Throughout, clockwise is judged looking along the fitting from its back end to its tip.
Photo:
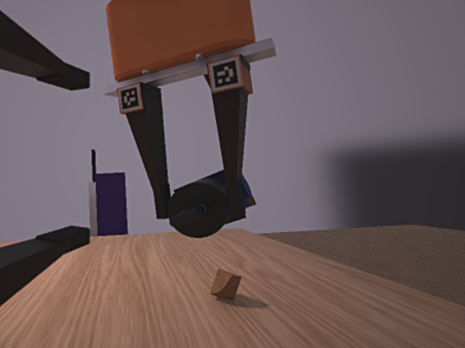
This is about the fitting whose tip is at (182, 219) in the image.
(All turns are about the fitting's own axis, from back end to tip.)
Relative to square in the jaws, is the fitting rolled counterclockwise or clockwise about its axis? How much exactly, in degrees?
clockwise, 17.0 deg
